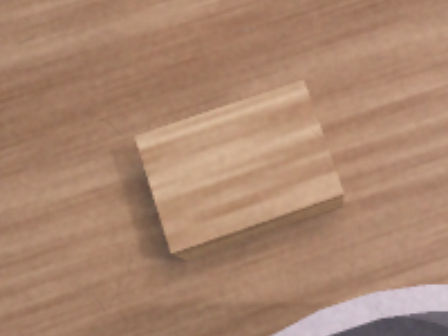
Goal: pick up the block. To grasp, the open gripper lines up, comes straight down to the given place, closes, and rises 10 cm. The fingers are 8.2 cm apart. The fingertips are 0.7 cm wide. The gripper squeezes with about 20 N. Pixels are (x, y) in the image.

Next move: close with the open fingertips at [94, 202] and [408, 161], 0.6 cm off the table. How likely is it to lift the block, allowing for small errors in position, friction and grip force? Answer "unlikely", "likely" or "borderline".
likely
